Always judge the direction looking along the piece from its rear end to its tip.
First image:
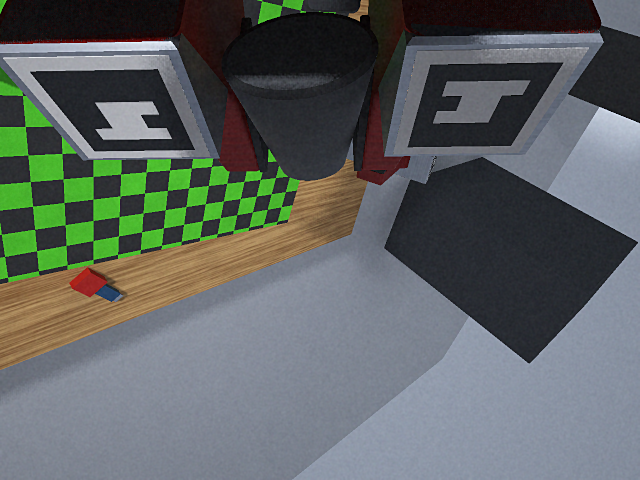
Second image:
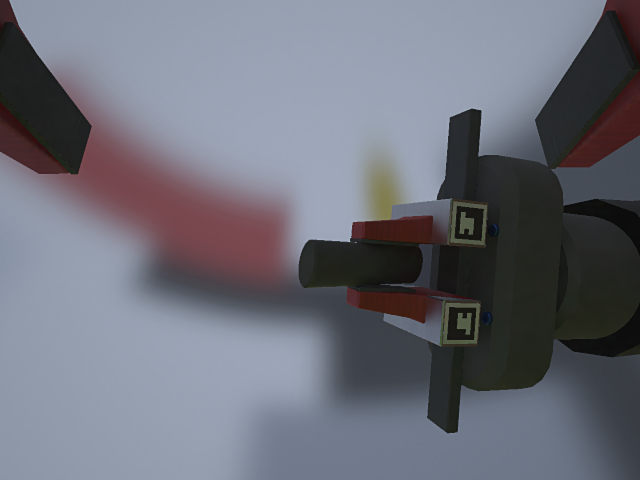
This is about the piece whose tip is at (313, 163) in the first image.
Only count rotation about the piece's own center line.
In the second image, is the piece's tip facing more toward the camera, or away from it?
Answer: toward

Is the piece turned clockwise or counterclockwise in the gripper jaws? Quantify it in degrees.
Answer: counterclockwise, 7.9°

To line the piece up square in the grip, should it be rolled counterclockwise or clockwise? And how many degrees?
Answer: clockwise, 7.9°
